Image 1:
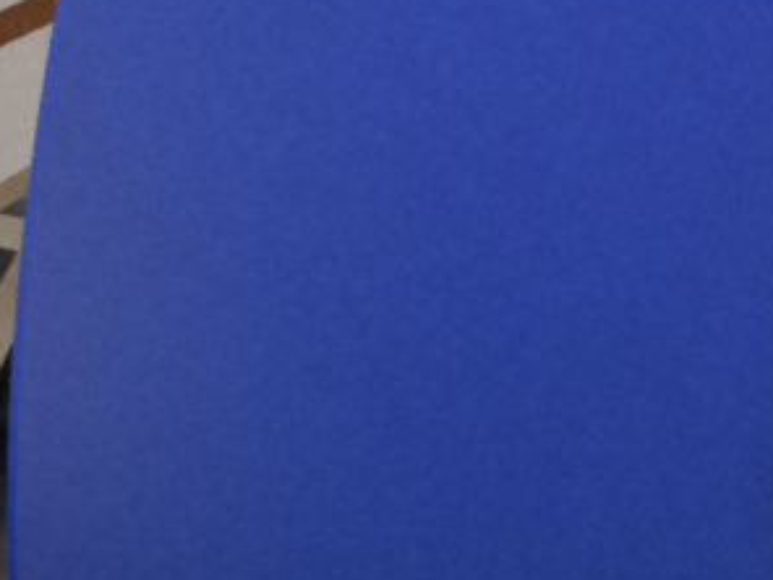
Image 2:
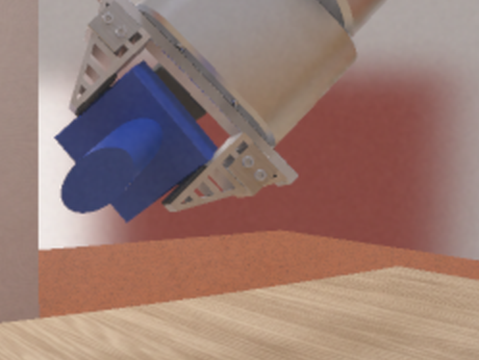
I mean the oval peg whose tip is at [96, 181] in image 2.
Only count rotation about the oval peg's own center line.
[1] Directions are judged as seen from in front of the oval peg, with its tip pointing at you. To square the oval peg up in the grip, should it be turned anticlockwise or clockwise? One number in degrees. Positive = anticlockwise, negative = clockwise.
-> 4.2
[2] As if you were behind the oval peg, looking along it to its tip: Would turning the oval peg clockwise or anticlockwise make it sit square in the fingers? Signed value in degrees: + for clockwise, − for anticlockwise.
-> 4.2
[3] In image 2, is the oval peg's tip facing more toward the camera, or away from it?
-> toward
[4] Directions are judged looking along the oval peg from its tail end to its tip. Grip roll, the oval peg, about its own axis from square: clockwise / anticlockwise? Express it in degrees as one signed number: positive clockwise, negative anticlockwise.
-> -4.2
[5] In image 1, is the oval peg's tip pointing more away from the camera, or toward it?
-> away
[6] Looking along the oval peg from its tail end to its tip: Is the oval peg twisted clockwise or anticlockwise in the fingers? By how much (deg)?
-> anticlockwise, 4.2°
